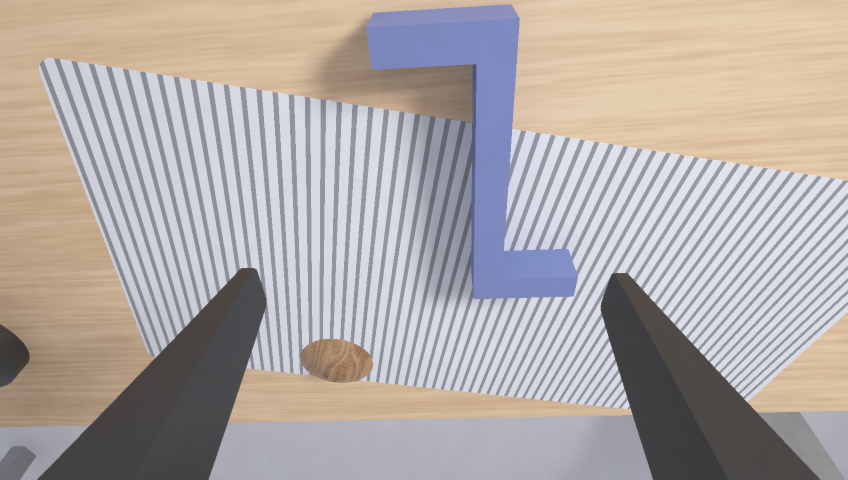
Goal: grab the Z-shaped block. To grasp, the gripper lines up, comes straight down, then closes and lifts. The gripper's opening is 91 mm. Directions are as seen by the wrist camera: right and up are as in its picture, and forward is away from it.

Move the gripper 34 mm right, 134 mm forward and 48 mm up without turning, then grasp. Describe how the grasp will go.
It's held firmly, and lifts cleanly.

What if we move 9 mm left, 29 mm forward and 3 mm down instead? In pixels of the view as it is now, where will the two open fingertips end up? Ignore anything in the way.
[265, 285] and [542, 289]

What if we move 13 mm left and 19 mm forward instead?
[240, 278] and [537, 282]

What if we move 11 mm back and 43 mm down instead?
[245, 468] and [624, 476]

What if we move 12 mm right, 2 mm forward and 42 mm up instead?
[308, 128] and [647, 130]

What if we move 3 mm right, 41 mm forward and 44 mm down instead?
[312, 396] and [568, 400]

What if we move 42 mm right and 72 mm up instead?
[419, 14] and [765, 15]

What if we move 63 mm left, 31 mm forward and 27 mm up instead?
[107, 194] and [378, 197]

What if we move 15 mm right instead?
[319, 284] and [664, 289]
